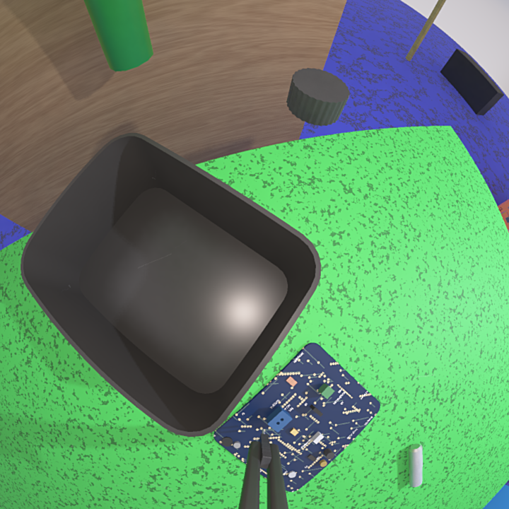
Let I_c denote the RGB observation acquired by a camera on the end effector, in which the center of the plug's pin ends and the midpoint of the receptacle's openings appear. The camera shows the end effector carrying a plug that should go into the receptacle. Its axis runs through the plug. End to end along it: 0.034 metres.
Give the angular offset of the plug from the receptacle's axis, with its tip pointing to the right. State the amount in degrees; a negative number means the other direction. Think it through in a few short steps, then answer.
Tip at (262, 432)
30 mm back along its center line: (264, 458)
If it were straight, that would be at (268, 455)
The difference has a component of 4.7 px to the left
At about 1.96 px/mm, that's 4.7 / 1.96 = 2.4 mm
Its back end leans asin(2.4 / 30) = 5° that way, so its tip points to the right
Answer: 5
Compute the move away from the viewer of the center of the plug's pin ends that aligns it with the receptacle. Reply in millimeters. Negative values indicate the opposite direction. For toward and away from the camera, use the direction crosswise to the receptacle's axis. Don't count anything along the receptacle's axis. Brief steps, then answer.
Tip at (262, 432), receptacle at (280, 421)
Gap along the axis ≈ 1.2 mm
Pushed straight in, it lands at (262, 431)
Its miss has a component of 4.3 px away from the viewer
Scale that way ≈ 1.35 px/mm
Offset = 4.3 / 1.35 = 3.2 mm
Answer: -3.2
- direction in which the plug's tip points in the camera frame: [-0.01, 0.20, 0.98]
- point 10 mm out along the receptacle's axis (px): (282, 427)
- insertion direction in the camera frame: [-0.08, 0.26, 0.96]
